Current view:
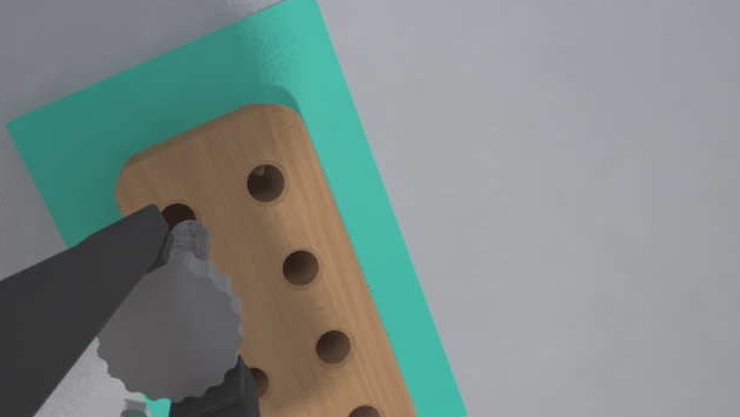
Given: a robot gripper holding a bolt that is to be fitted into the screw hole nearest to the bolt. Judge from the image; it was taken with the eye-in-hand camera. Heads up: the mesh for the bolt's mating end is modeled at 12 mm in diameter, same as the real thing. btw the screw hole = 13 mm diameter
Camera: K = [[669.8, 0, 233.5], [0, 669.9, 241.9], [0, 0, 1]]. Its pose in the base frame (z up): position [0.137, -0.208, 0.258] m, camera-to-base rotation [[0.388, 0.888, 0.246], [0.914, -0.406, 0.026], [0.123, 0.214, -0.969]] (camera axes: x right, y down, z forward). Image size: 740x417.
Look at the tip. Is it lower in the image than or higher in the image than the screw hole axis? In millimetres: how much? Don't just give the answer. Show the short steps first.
Tip at [190, 238], screw hole at [177, 223]
Gap along the axis ≈ 31.7 mm
Pushed straight in, it lands at [184, 219]
Its miss has a component of 3.8 px up in the image
Scale that way ≈ 2.92 px/mm
Offset = 3.8 / 2.92 = 1.3 mm
=> 1.3 mm higher

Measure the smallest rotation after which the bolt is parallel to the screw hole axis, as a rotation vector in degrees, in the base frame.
[-8, -1, 0]

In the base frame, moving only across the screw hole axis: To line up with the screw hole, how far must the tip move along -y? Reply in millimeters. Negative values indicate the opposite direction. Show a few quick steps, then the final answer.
Move right ≈ -2.3 mm, along [0.39, 0.92, 0.00]
Move down in the image ≈ 1.3 mm, along [0.92, -0.39, 0.00]
y: -2.3 × 0.92 + 1.3 × -0.39 = -2.6 mm
=> 2.6

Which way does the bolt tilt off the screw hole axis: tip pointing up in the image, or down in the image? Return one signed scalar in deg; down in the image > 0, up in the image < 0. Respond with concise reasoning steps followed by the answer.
Tip at [190, 238]
50 mm back along its center line: [176, 300]
If it were straight, that would be at [204, 286]
The difference has a component of 13.7 px down in the image
At about 4.38 px/mm, that's 13.7 / 4.38 = 3.1 mm
Its rear end leans asin(3.1 / 50) = 4° that way, so its tip points up in the image
=> -4

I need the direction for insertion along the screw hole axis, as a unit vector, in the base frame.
[0.00, 0.00, -1.00]

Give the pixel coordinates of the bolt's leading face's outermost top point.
[190, 219]

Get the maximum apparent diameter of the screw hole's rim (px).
39

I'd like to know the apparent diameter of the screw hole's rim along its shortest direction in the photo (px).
38

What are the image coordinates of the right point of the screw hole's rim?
[197, 222]

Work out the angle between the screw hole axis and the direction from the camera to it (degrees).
11
